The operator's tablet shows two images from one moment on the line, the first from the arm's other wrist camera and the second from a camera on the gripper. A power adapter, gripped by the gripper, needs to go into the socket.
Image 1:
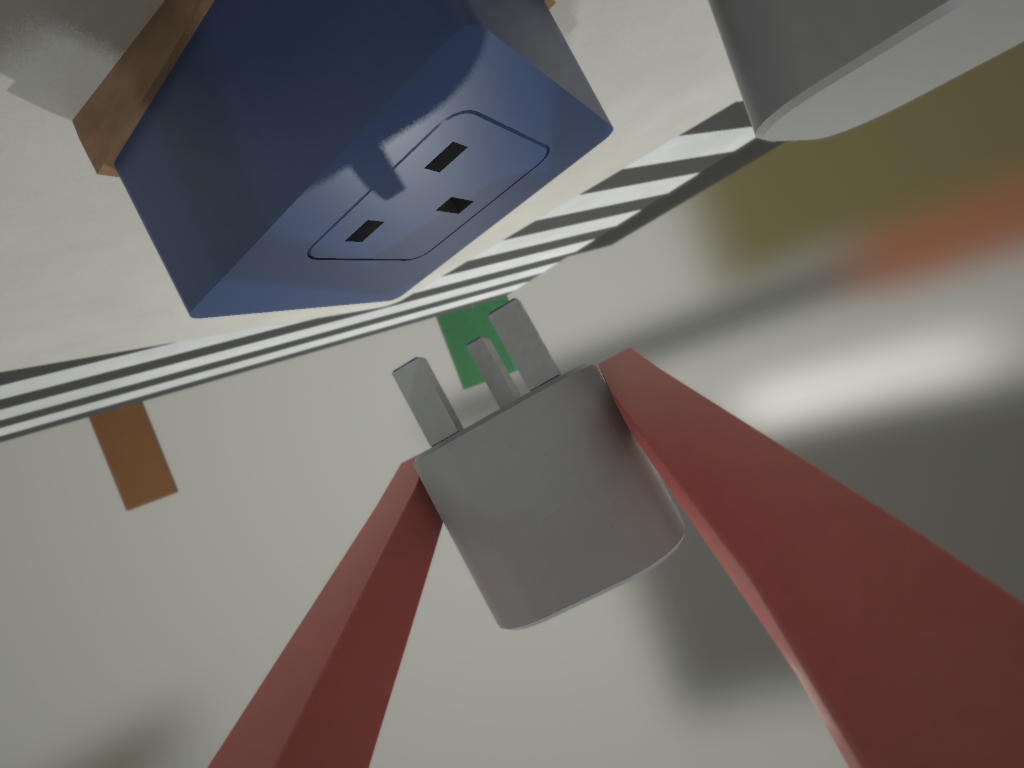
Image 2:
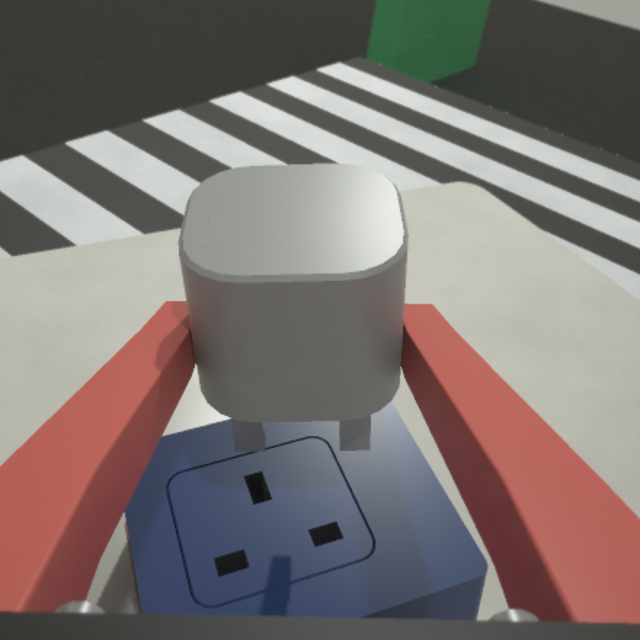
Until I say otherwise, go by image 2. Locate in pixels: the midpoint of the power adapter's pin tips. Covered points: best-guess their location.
[302, 410]
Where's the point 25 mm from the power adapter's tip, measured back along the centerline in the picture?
[298, 327]
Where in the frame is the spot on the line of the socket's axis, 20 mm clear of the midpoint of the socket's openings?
[263, 455]
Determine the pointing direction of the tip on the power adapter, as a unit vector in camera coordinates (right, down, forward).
[0.05, 0.81, 0.58]
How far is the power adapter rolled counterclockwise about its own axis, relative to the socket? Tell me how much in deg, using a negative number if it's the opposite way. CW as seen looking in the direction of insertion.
-19
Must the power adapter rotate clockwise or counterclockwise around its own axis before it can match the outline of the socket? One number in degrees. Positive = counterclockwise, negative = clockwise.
19
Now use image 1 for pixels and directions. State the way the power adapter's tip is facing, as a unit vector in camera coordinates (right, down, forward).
[-0.48, -0.87, 0.07]
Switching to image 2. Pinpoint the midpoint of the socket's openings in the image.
[266, 513]
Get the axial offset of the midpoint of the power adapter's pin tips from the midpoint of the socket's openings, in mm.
25
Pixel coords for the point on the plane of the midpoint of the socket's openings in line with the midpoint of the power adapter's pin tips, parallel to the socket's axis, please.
[303, 483]
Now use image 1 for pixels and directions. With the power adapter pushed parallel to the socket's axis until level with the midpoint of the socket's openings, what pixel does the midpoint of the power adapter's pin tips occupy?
[413, 234]
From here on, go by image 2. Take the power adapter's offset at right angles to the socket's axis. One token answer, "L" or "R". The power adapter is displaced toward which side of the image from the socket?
R
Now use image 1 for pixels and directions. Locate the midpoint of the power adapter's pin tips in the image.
[468, 338]
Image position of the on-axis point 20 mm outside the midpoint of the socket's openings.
[481, 292]
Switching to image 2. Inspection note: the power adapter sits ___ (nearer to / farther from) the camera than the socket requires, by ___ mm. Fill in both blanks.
Farther from, 8 mm
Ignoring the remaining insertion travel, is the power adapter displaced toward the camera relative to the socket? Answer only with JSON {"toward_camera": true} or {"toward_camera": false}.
{"toward_camera": false}
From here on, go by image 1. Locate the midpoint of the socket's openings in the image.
[434, 202]
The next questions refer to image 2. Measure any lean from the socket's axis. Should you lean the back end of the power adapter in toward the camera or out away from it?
away
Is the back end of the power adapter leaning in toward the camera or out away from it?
toward
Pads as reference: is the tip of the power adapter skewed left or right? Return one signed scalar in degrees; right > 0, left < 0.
2
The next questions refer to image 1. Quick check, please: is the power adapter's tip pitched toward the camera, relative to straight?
No
